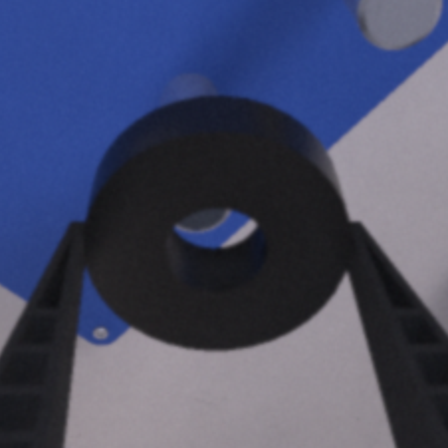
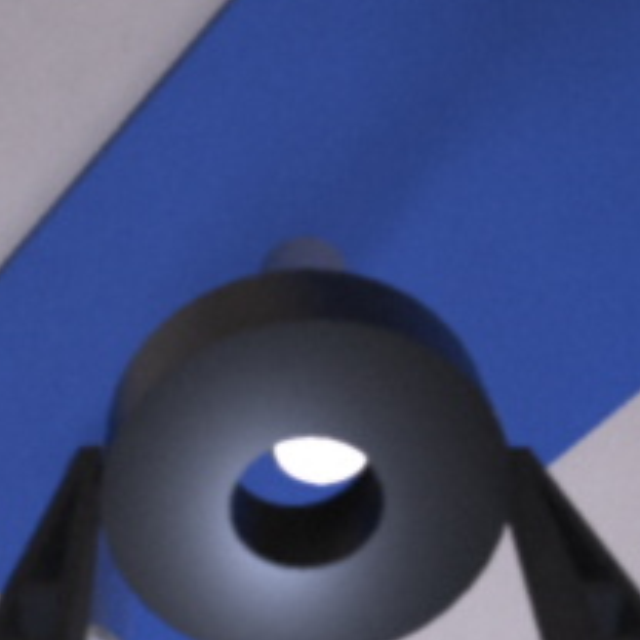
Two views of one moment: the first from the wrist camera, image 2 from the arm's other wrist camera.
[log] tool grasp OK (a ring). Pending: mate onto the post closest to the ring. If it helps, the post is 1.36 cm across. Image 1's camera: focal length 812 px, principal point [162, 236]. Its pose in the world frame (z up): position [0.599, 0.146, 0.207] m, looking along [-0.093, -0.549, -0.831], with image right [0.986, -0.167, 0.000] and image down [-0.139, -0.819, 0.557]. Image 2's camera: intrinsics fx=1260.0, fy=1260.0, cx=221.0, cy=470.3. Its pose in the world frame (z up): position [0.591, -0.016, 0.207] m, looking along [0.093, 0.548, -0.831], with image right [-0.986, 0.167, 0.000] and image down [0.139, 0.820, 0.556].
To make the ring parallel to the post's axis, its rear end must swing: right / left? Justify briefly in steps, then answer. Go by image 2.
Leading end at [296, 444]
10 mm back along its center line: [304, 490]
If it were straight, that would be at [301, 491]
The difference has a component of 2.9 px right
At about 8.81 px/mm, that's 2.9 / 8.81 = 0.3 mm
Its rear end leans asin(0.3 / 10) = 2° that way, so its leading end points left
So: left
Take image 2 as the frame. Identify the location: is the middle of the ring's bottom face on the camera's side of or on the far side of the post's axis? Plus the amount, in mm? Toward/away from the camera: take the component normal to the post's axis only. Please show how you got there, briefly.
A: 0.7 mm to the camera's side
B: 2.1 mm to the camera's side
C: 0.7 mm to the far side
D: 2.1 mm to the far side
Image 2: leading end at [296, 444], post at [323, 442]
Image 1: leading end at [214, 209], post at [196, 205]
Let g be the gap along the axis, d the offset away from image 2's camera, and s the offset to the right in image 2
s ≈ -3.2 mm
In image 2 it looks -0.1 mm out along the axis: 0.54 g + 0.84 d + 0.02 s = -0.1
In image 1 it looks 1.0 mm out along the axis: 0.52 g - 0.85 d + 0.04 s = 1.0
Solving: g = 1.0 mm, d = -0.7 mm
So: A
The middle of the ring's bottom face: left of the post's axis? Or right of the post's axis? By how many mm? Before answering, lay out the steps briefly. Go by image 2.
Leading end at [296, 444], post at [323, 442]
Gap along the axis ≈ 1.0 mm
Pushed straight on, it lands at [296, 440]
Its miss has a component of 26.4 px left
Scale that way ≈ 8.29 px/mm
Offset = 26.4 / 8.29 = 3.2 mm
So: left, 3.2 mm
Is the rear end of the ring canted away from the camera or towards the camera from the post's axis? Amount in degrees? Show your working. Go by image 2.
Leading end at [296, 444]
10 mm back along its center line: [304, 490]
If it were straight, that would be at [301, 491]
The difference has a component of 1.1 px towards the camera
At about 7.22 px/mm, that's 1.1 / 7.22 = 0.2 mm
Its rear end leans asin(0.2 / 10) = 1° that way, so its leading end points away from the camera
So: towards, 1°
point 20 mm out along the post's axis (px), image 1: [201, 268]
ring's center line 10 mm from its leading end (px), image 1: [215, 240]
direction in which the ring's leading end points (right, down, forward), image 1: [0.03, -0.57, 0.82]
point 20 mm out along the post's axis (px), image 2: [335, 541]
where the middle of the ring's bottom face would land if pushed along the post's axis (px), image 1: [214, 206]
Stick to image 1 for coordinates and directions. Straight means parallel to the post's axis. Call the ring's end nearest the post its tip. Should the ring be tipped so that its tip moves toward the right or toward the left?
Its tip should move toward the left.
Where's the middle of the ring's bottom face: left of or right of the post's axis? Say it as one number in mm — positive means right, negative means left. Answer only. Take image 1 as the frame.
3.2
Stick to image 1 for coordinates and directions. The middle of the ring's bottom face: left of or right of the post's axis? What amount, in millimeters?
right, 3.2 mm
